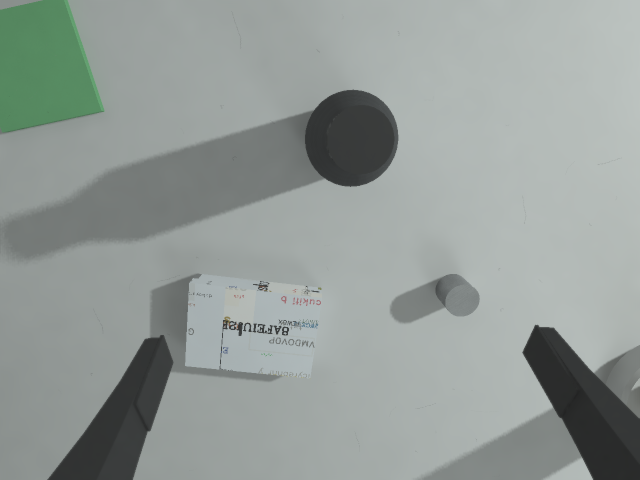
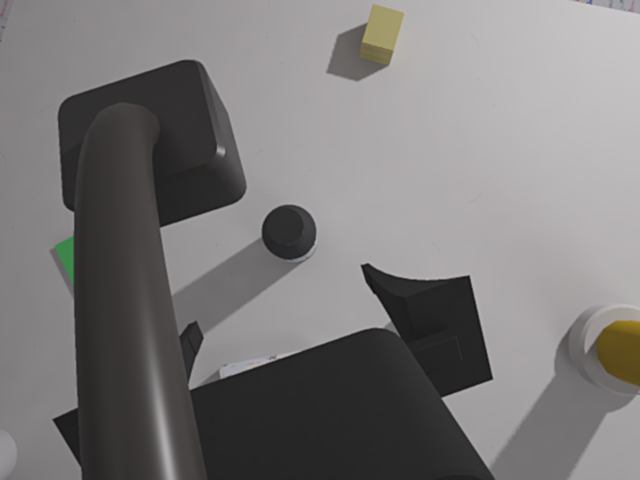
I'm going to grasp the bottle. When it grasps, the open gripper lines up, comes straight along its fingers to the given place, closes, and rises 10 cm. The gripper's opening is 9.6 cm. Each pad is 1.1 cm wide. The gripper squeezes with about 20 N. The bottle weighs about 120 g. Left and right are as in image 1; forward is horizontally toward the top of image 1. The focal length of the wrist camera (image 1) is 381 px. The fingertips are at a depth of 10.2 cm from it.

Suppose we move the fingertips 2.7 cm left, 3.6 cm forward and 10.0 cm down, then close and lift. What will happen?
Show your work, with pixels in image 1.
Open fingertips: (177, 173) and (373, 170)
Their height above the table: 9.0 cm
Way in: a finger hits the bottle at (376, 163).
Answer: A finger hits the bottle on the way in.
